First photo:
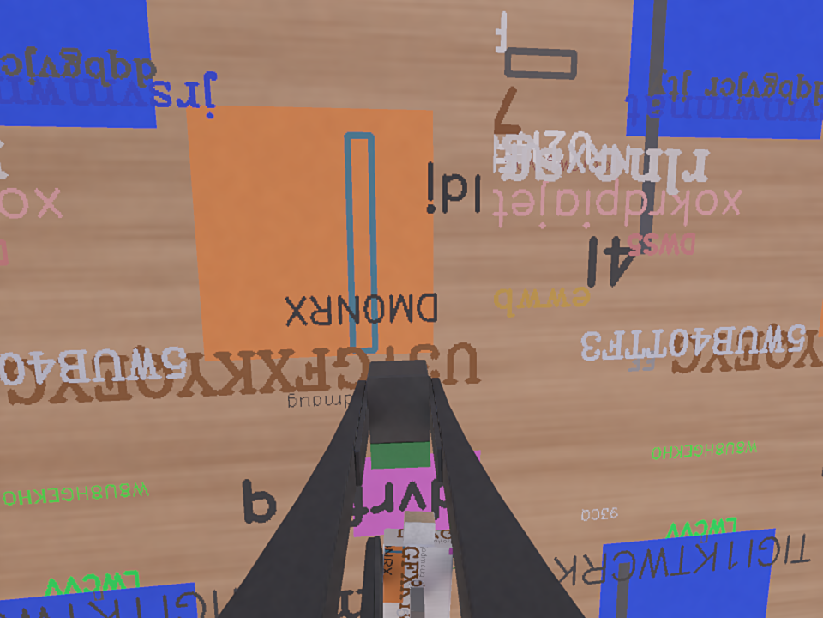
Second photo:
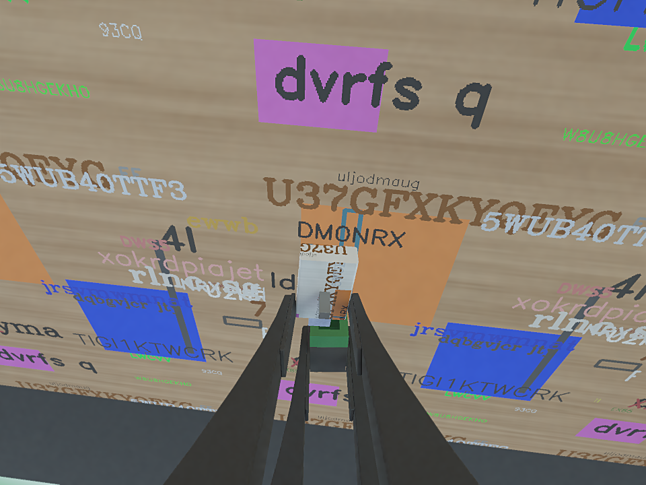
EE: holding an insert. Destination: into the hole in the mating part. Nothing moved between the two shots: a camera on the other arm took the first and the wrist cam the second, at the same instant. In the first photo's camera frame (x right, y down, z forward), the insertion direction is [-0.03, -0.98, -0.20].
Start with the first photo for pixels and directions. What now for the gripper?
Tilt the insert's tail end 4 degrees right and 3 degrees farther from the camera, pivoting on its tip. Shift the insert 4.2 mm left and 8.5 mm farther from the camera. Then slide it straight in.
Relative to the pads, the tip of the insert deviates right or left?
Right
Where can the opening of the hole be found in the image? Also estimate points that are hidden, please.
(401, 455)
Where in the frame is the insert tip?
(419, 516)
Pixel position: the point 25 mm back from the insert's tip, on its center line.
(414, 607)
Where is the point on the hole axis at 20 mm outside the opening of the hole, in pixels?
(403, 524)
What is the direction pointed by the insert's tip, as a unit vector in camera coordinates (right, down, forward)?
[0.05, -0.99, -0.15]
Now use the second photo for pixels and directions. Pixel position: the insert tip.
(318, 320)
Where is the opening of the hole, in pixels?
(329, 323)
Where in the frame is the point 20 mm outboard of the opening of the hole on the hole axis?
(330, 287)
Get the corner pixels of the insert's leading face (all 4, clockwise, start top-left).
(308, 313), (329, 315), (329, 327), (308, 325)
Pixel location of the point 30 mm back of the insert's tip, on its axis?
(328, 259)
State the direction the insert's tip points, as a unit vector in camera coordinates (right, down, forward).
[-0.10, 0.74, 0.66]
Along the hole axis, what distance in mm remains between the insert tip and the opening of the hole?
12.0 mm
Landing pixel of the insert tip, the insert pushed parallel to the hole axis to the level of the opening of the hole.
(318, 341)
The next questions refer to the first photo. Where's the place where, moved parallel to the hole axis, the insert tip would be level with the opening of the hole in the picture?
(418, 472)
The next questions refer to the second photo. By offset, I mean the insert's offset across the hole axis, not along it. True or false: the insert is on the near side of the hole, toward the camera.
True
